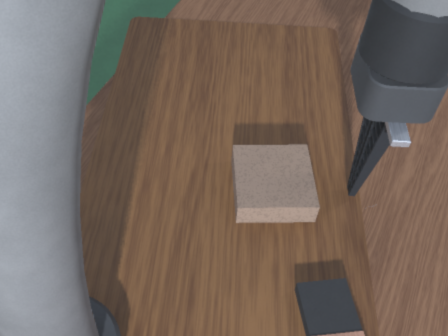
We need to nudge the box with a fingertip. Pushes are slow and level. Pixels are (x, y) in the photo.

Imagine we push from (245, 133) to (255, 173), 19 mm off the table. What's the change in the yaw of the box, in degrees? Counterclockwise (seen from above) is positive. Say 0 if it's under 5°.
21

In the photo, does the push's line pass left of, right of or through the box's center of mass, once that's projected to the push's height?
Left of it

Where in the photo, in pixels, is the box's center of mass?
(272, 182)

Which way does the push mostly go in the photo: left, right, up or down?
down
